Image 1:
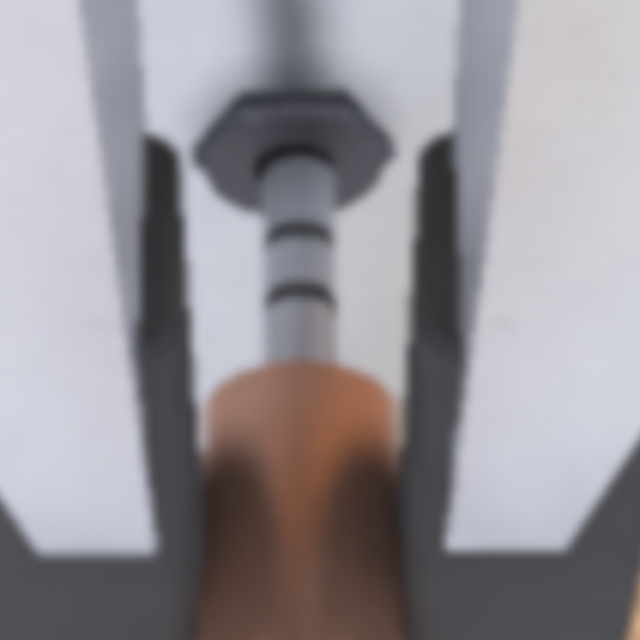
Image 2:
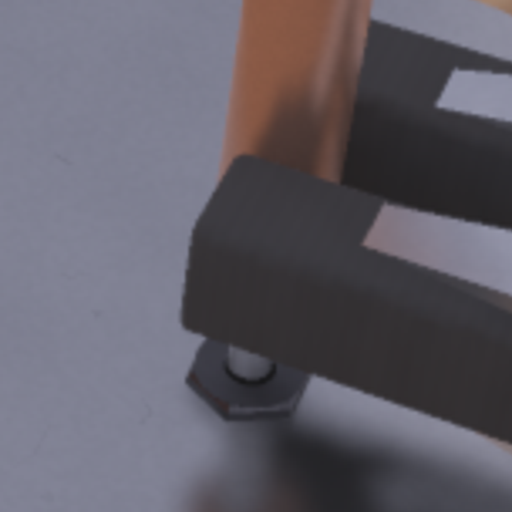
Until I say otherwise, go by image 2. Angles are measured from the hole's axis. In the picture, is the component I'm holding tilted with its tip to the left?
Yes
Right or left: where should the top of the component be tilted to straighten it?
left
